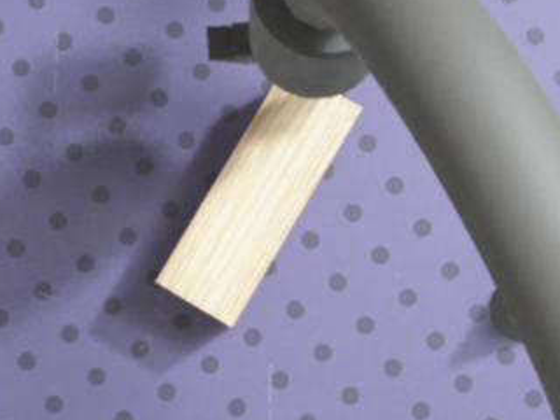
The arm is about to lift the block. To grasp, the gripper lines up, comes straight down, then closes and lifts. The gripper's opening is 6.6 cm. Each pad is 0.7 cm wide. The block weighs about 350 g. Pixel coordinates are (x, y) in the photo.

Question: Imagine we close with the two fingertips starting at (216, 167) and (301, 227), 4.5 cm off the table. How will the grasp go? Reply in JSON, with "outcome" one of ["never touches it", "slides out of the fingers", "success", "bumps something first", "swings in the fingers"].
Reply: {"outcome": "success"}
